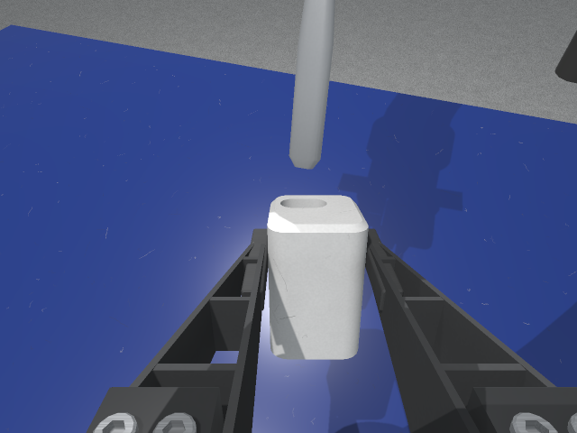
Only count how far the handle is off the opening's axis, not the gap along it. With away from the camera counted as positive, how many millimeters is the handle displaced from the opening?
24.2 mm

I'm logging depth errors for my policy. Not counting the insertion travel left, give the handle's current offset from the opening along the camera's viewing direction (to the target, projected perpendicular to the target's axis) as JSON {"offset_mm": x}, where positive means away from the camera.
{"offset_mm": 24.2}

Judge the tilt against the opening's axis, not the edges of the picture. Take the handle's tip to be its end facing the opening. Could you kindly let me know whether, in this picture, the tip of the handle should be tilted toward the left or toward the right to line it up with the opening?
The tip should be tilted toward the right.
